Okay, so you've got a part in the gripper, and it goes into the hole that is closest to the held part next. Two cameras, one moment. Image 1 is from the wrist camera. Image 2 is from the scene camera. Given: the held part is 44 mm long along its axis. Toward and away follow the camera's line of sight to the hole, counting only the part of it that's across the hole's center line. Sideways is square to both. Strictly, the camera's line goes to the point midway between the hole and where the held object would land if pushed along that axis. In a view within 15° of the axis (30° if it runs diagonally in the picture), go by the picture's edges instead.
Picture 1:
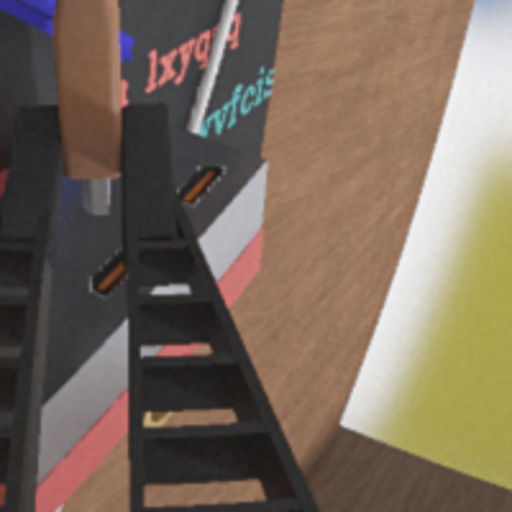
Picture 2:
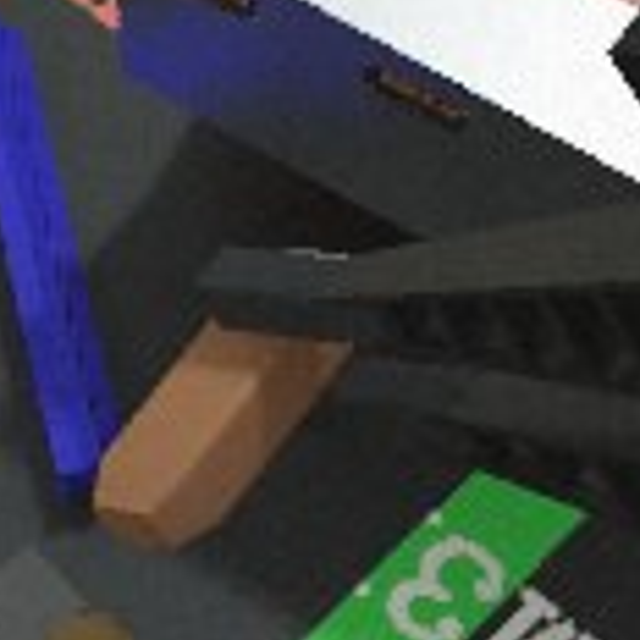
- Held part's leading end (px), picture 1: [97, 189]
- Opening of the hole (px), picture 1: [116, 269]
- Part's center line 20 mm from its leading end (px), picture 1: [91, 98]
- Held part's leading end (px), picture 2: [336, 264]
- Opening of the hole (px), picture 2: [415, 101]
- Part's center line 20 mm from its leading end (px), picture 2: [244, 382]
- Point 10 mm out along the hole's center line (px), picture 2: [371, 155]
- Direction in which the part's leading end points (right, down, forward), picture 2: [0.54, -0.65, 0.53]
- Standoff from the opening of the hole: 26.2 mm
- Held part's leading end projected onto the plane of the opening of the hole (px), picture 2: [451, 117]
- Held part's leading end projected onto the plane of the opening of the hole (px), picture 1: [103, 287]

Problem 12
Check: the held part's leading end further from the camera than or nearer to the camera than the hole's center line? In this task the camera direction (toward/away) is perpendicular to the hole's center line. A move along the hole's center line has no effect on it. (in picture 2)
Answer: Nearer

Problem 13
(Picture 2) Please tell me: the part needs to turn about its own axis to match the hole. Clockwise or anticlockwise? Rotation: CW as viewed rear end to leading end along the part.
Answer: Clockwise

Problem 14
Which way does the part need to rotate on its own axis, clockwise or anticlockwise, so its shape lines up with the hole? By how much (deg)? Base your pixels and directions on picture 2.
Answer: 35.4 deg clockwise

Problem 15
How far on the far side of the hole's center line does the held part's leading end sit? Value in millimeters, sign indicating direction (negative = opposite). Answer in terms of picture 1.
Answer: -4.8

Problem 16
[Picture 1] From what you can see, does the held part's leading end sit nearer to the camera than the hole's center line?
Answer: Yes
